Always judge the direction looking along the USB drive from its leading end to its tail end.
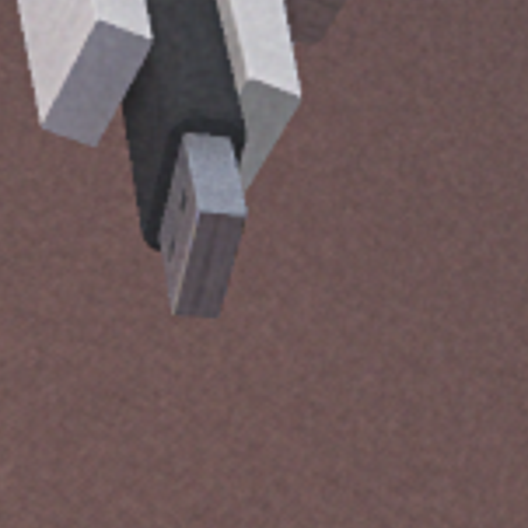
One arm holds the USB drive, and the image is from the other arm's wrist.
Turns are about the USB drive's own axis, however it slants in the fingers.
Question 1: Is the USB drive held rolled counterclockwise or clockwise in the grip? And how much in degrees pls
Counterclockwise, 15°
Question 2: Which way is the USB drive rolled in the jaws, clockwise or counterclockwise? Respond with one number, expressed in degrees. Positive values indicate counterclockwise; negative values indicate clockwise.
+15
